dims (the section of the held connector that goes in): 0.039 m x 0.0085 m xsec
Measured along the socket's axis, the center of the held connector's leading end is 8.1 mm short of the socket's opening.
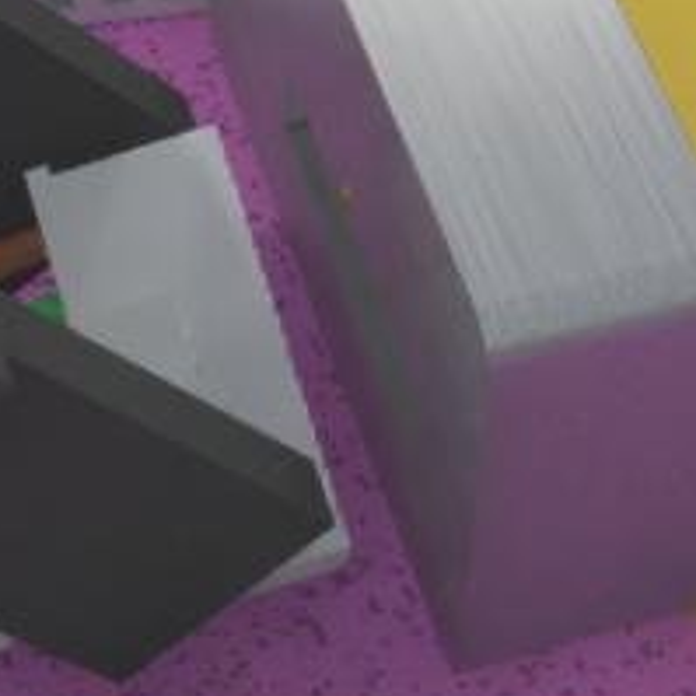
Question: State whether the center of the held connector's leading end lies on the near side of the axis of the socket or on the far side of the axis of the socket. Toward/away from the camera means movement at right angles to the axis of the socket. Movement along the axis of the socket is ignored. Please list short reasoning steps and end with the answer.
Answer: Leading end at (282, 340), socket at (345, 253)
Gap along the axis ≈ 8.1 mm
Pushed straight in, it lands at (370, 318)
Its miss has a component of 9.6 px to the near side
Scale that way ≈ 2.39 px/mm
Offset = 9.6 / 2.39 = 4.0 mm
Final answer: Near side

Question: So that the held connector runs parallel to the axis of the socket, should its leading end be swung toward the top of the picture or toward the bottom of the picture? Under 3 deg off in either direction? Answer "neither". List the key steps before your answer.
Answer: Leading end at (282, 340)
10 mm back along its center line: (172, 376)
If it were straight, that would be at (171, 366)
The difference has a component of 10.0 px toward the bottom of the picture
At about 11.71 px/mm, that's 10.0 / 11.71 = 0.9 mm
Its tail end leans asin(0.9 / 10) = 5° that way, so its leading end points toward the top of the picture
Final answer: Down

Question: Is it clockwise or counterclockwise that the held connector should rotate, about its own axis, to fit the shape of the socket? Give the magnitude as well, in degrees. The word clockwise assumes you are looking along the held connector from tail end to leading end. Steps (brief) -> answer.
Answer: Across its leading end, its midline runs from (217, 135) to (350, 555)
Matched to the socket, that would run from (224, 177) to (345, 519)
So it's rolled about 24° clockwise
Final answer: Counterclockwise, 24 deg

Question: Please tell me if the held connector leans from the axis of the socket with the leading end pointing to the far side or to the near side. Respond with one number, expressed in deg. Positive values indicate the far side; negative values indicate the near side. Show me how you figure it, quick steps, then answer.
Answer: Leading end at (282, 340)
10 mm back along its center line: (172, 376)
If it were straight, that would be at (171, 366)
The difference has a component of 2.2 px to the far side
At about 1.79 px/mm, that's 2.2 / 1.79 = 1.2 mm
Its tail end leans asin(1.2 / 10) = 7° that way, so its leading end points to the near side
Final answer: -7

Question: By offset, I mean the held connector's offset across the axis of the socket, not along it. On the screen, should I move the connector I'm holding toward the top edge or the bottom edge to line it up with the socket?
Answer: top

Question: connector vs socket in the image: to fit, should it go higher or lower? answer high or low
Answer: high

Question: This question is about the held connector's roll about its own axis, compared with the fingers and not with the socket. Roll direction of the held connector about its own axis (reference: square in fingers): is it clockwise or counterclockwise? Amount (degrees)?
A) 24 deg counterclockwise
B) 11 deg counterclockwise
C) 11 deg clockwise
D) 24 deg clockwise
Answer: D
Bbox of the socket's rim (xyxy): [283, 62, 416, 459]
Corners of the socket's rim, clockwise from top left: (284, 62), (416, 392), (411, 459), (283, 129)
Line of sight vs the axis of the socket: 78 deg
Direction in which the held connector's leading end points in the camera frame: [0.94, -0.27, 0.21]
